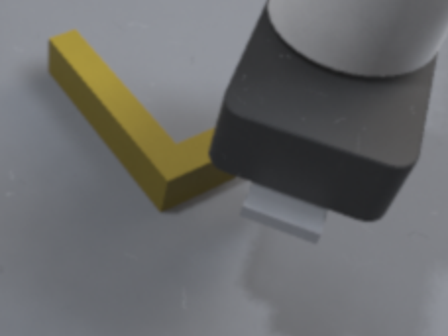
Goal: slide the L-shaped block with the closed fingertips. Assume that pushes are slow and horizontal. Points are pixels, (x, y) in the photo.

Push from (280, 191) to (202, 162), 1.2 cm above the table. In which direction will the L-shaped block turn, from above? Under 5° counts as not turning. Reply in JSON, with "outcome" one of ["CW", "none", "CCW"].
{"outcome": "none"}
